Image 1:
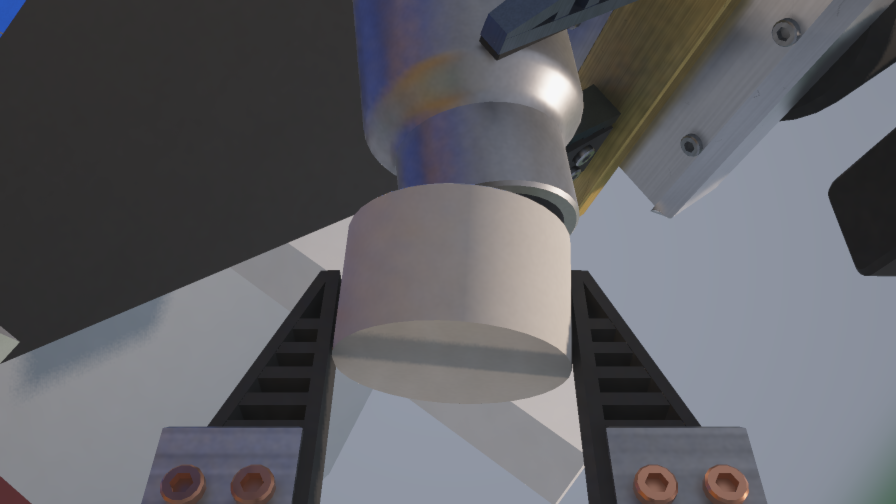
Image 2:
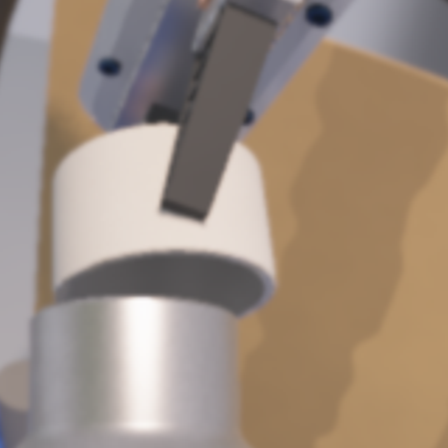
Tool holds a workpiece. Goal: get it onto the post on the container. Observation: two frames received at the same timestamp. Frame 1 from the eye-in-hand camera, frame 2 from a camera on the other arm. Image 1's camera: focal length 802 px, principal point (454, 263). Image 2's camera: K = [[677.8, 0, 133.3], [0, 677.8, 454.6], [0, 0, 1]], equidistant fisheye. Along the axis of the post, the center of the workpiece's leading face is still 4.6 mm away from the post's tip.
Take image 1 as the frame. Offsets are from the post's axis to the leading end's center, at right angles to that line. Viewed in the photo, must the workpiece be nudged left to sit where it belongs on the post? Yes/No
No
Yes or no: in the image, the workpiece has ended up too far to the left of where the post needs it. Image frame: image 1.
Yes
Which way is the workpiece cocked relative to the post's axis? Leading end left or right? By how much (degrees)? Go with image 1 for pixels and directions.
10 deg right
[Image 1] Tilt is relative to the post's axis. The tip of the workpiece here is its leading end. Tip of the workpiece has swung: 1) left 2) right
2
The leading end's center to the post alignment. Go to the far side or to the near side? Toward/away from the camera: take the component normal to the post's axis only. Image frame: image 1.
Far side
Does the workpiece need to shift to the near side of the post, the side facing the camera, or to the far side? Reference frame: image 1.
far
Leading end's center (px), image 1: (458, 242)
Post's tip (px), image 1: (492, 232)
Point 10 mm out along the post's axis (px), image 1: (501, 289)
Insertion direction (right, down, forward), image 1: [-0.12, -0.88, 0.46]
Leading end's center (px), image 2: (165, 298)
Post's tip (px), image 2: (133, 318)
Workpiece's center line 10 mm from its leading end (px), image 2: (161, 239)
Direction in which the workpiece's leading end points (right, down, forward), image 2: [0.05, 0.99, -0.16]
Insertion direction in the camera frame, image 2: [0.00, 1.00, 0.01]
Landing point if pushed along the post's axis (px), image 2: (165, 328)
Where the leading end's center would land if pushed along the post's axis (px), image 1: (455, 216)
